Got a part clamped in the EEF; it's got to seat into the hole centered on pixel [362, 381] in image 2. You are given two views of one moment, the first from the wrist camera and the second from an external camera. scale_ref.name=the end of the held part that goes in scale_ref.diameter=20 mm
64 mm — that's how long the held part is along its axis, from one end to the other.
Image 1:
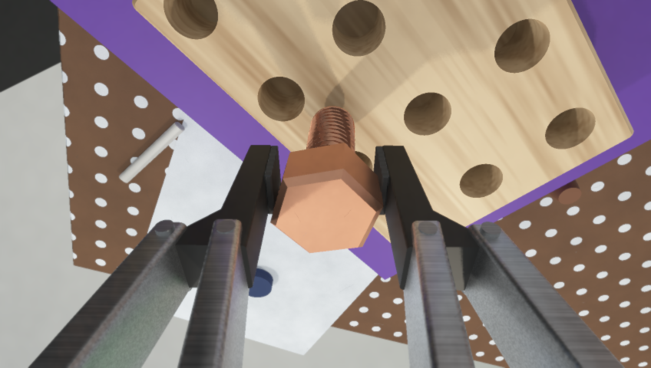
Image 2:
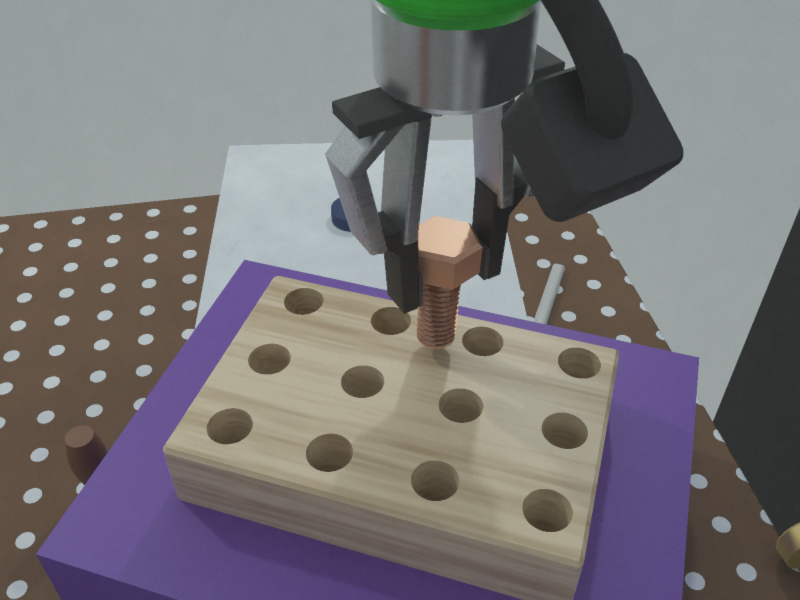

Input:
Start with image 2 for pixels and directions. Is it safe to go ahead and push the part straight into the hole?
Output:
Not yet. Move the part 36.3 mm to the left and 23.7 mm nearer to the camera. Then guide it straight in.
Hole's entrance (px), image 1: (427, 114)
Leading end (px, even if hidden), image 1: (332, 125)
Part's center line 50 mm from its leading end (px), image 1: (326, 192)
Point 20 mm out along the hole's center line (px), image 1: (437, 135)
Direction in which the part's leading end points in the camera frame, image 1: [0.07, -0.57, 0.82]
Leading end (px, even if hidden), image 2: (435, 336)
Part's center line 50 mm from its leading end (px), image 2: (442, 259)
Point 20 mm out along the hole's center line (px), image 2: (361, 353)
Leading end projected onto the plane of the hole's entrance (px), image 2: (435, 346)
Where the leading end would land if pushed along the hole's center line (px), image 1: (332, 118)
